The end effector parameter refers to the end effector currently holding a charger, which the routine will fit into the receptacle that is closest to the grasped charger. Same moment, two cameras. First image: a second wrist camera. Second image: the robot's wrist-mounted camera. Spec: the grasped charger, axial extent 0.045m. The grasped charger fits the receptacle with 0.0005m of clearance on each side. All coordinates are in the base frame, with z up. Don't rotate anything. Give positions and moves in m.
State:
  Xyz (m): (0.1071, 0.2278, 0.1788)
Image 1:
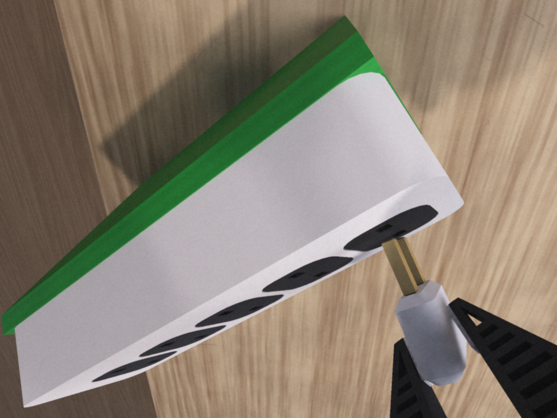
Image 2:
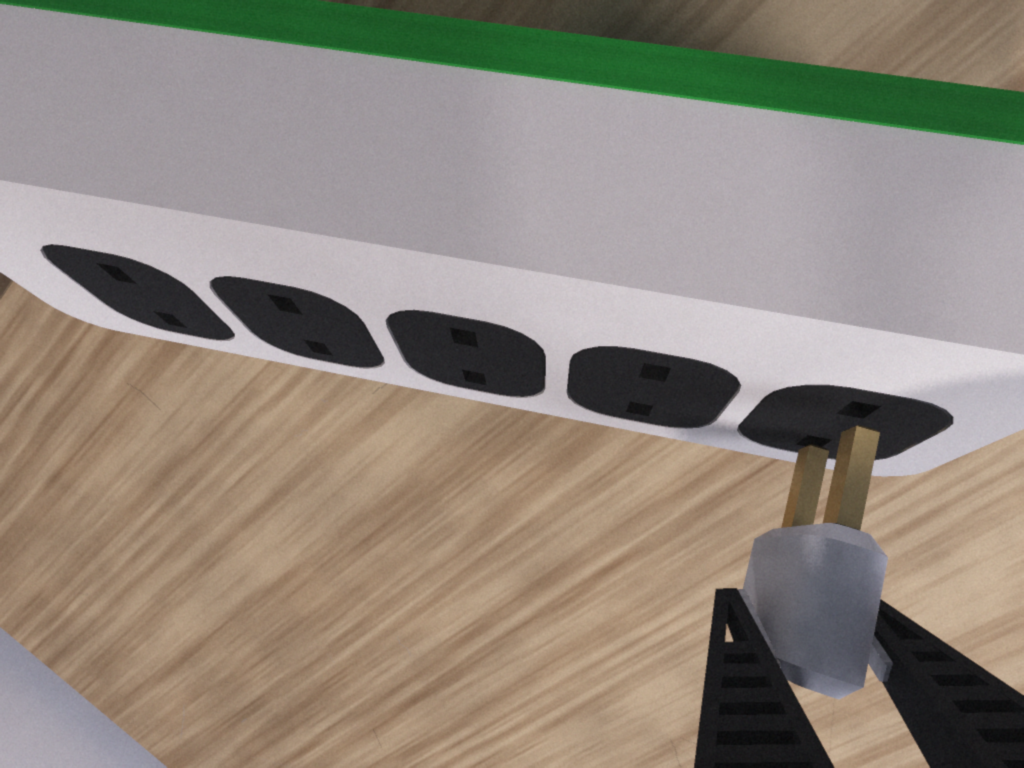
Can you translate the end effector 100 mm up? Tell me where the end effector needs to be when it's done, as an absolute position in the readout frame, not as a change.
(0.1071, 0.2278, 0.2788)
